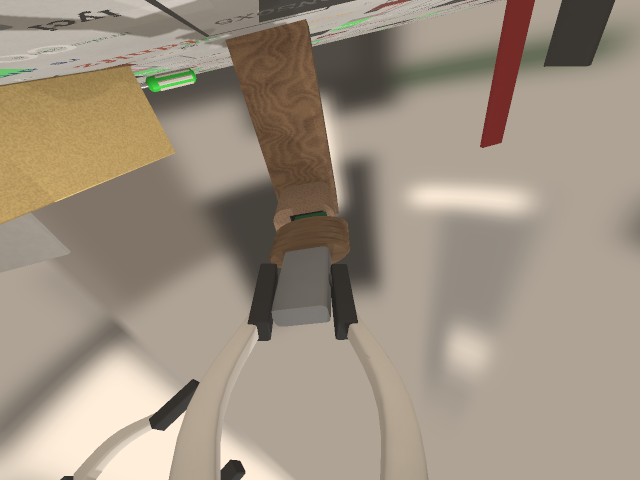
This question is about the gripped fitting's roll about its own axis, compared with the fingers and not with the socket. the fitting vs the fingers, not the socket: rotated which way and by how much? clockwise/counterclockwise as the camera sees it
counterclockwise, 15°

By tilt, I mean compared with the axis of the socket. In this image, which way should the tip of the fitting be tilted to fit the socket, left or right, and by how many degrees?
Left, 3 degrees

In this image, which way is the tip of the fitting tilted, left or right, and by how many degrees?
Right, 3 degrees

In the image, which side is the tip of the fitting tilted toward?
Right

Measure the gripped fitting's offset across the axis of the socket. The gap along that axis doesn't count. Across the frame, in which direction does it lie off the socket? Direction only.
right

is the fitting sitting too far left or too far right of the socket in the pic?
too far right

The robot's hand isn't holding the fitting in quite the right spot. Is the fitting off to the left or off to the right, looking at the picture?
It's off to the right.
